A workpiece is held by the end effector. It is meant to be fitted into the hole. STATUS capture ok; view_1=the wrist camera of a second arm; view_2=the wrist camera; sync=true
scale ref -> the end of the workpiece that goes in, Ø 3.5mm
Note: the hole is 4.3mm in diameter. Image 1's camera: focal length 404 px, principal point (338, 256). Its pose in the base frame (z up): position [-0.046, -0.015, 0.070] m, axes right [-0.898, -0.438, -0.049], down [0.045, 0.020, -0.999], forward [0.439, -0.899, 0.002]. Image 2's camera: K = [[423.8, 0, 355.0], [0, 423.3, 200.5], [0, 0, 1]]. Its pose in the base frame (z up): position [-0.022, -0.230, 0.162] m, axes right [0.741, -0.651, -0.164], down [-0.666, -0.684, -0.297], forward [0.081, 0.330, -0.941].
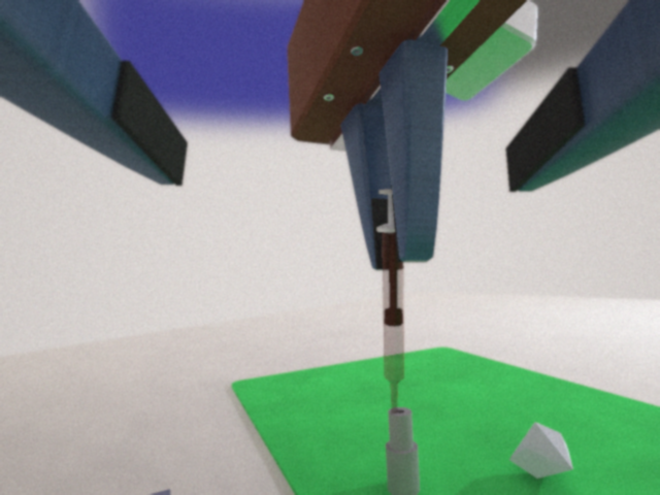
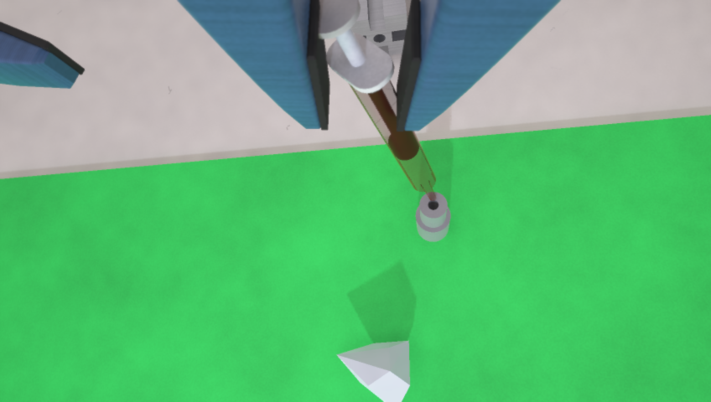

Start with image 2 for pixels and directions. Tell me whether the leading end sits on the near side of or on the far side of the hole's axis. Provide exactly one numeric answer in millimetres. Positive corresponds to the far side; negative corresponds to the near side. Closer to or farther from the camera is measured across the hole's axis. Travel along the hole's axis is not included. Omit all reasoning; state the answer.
+3
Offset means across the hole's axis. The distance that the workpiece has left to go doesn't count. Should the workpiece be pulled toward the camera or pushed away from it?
pulled
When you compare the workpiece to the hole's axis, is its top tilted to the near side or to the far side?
Far side
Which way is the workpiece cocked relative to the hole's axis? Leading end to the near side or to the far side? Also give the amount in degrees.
Near side, 3°
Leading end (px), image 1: (394, 411)
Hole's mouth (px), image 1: (399, 411)
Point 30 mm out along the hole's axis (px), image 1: (396, 347)
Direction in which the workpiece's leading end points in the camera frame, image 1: [0.04, 0.98, 0.20]
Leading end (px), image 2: (432, 197)
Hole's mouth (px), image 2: (433, 204)
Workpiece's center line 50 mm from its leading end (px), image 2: (400, 138)
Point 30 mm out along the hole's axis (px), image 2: (434, 179)
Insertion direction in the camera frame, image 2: [0.16, 0.30, 0.94]
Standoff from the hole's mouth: 0 mm
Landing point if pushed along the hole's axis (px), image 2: (432, 198)
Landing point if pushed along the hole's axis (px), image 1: (394, 412)
